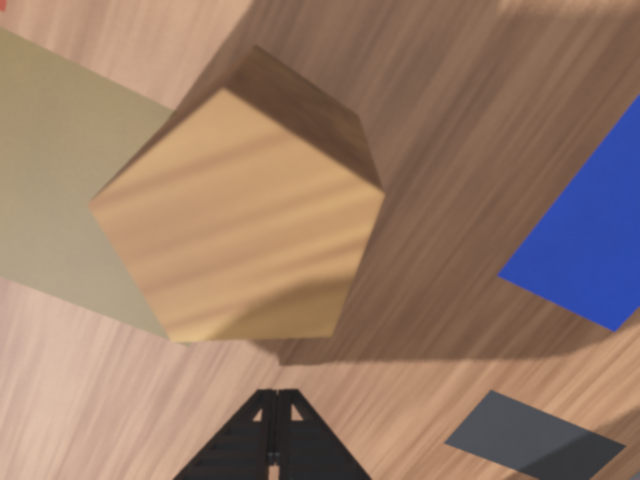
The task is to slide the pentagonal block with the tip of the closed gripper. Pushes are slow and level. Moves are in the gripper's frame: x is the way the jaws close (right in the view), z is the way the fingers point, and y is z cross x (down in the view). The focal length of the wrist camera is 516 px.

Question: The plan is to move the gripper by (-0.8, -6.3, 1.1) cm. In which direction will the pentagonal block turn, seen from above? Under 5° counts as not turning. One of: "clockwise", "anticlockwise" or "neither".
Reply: clockwise

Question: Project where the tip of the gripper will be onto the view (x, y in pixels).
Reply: (229, 167)

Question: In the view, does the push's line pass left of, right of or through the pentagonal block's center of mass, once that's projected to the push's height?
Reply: Left of it
